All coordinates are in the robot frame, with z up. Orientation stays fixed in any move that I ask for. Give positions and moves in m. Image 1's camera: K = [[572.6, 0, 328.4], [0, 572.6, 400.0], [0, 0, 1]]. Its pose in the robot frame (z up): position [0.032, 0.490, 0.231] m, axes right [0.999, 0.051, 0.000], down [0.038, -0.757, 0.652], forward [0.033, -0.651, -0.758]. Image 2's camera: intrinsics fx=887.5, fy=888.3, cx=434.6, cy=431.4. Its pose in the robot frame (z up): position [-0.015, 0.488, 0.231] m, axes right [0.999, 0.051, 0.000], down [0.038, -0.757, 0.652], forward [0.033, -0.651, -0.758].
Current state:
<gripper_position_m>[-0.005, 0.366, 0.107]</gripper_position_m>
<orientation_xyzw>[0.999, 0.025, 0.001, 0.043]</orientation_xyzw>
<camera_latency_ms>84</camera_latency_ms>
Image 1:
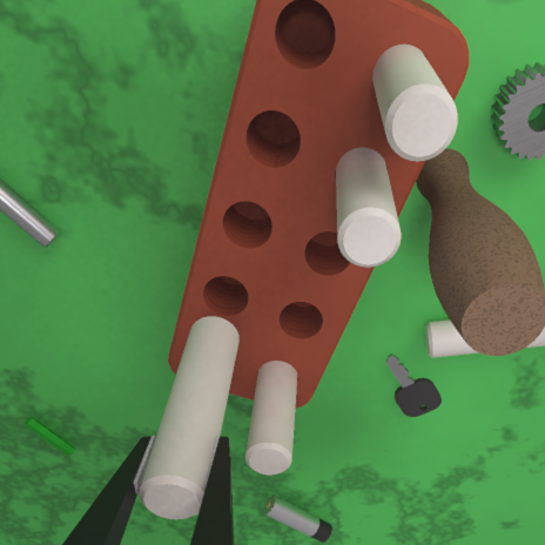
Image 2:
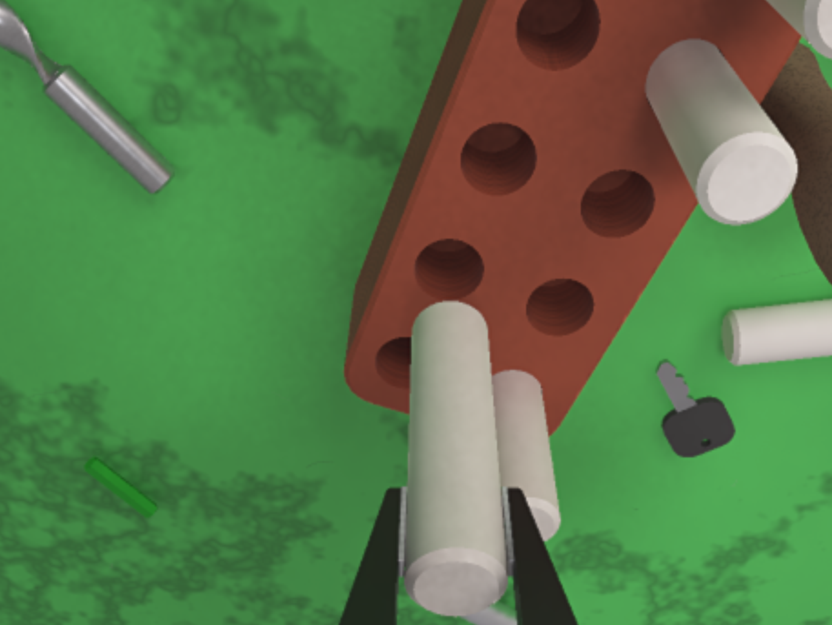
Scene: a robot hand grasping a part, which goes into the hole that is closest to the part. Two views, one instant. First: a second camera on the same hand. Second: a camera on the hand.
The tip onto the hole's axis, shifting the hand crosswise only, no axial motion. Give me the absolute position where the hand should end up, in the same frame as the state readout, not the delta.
[-0.005, 0.366, 0.107]
